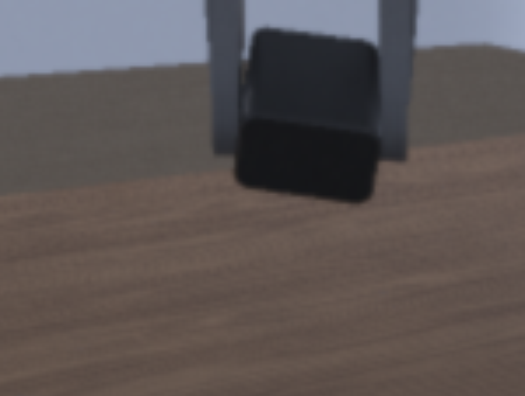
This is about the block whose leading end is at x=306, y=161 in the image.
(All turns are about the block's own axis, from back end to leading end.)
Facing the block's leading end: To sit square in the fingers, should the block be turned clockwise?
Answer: no
